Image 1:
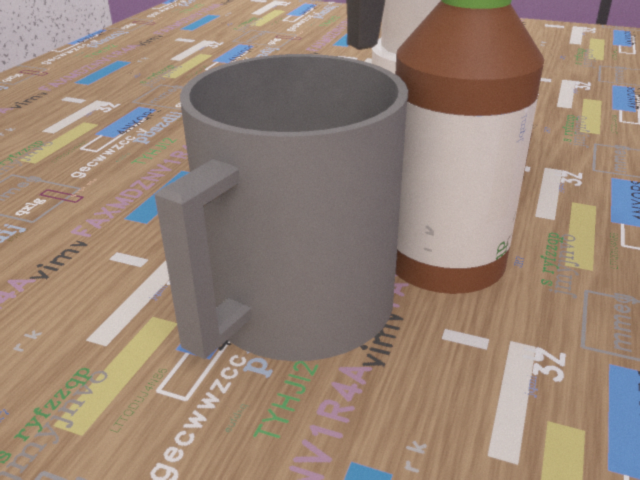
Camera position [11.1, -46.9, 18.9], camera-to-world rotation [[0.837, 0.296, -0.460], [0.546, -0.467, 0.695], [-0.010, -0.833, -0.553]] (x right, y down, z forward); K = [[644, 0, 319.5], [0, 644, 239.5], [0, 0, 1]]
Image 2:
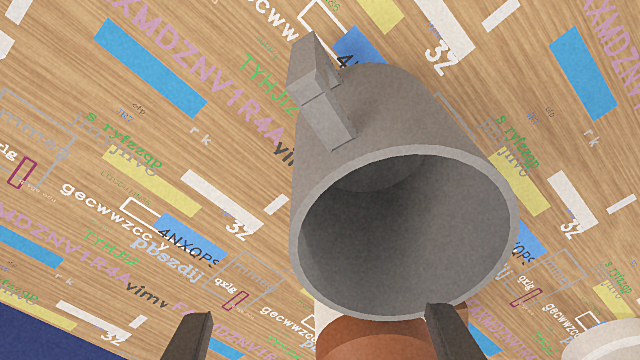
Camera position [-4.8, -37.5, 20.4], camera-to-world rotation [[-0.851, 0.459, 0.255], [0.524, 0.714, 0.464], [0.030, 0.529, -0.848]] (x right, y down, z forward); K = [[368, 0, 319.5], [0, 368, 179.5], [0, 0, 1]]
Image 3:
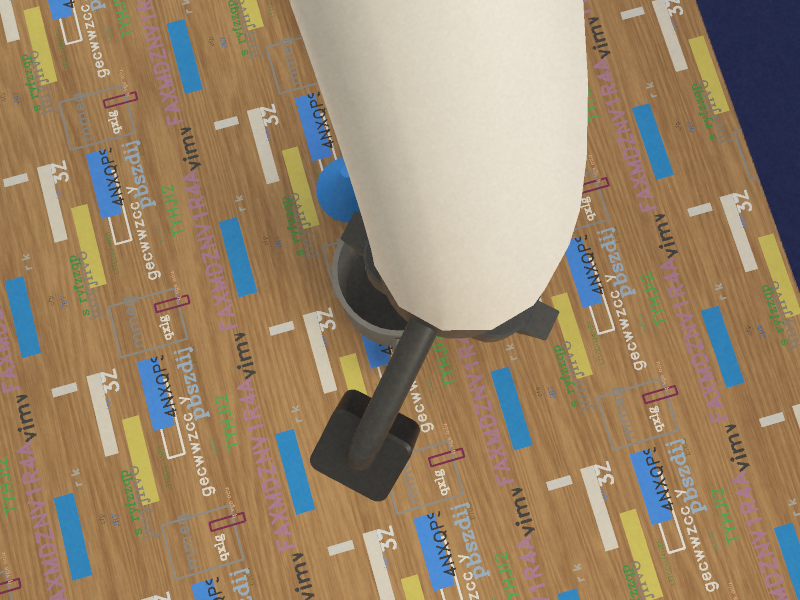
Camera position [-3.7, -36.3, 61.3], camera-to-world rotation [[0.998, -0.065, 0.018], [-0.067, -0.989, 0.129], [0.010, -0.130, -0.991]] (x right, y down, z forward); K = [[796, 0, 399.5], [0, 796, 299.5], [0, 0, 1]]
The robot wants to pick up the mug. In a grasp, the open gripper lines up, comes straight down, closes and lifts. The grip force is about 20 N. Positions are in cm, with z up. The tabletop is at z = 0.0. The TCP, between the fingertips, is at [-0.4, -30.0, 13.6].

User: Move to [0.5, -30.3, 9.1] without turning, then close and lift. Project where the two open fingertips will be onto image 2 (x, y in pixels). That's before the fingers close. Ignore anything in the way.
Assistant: [215, 224] and [369, 218]

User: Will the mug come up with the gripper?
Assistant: Yes
